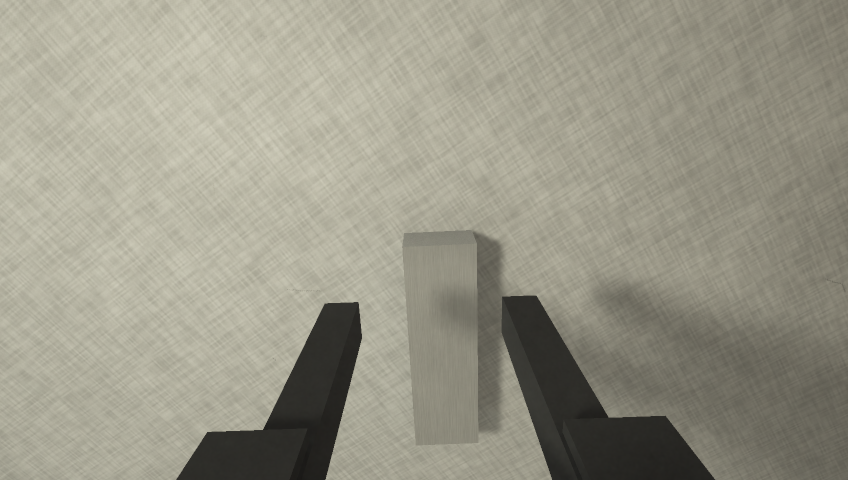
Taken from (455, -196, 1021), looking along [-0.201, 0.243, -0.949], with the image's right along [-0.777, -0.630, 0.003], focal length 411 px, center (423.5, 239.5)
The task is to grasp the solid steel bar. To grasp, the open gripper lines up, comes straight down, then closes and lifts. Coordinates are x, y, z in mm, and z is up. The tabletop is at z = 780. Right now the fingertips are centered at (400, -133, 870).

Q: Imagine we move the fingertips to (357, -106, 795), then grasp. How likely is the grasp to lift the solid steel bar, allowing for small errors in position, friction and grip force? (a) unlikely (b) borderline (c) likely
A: b
